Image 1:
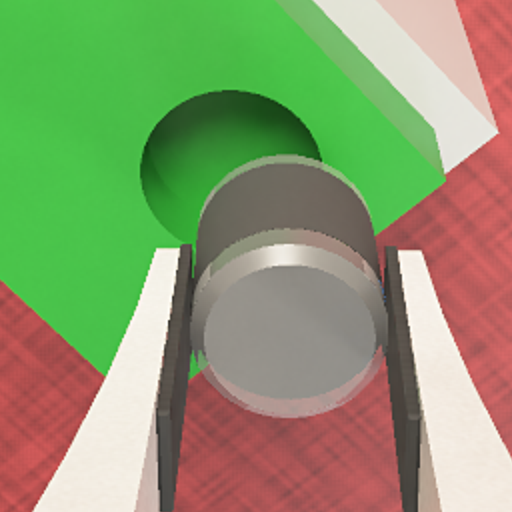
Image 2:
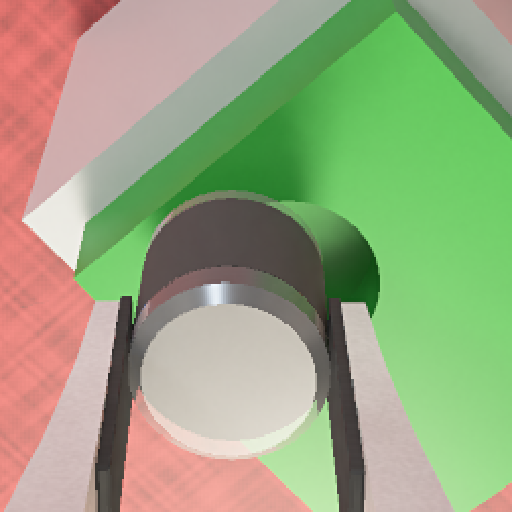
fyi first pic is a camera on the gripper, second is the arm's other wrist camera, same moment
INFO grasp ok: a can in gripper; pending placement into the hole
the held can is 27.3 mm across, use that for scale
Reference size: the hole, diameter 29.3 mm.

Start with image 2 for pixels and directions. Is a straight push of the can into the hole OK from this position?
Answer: No. Shift the can 8 mm right and 7 mm away from the camera. Then push it straight in.
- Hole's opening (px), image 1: (231, 174)
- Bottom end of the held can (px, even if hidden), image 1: (284, 228)
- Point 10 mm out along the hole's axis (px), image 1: (228, 203)
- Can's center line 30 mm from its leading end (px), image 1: (289, 328)
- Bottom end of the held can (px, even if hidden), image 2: (233, 265)
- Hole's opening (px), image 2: (287, 285)
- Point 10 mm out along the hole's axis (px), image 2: (289, 316)
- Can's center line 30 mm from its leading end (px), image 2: (228, 369)
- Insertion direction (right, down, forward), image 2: [0.05, -0.35, 0.93]
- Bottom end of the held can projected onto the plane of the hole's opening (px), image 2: (233, 248)
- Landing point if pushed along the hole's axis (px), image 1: (284, 211)
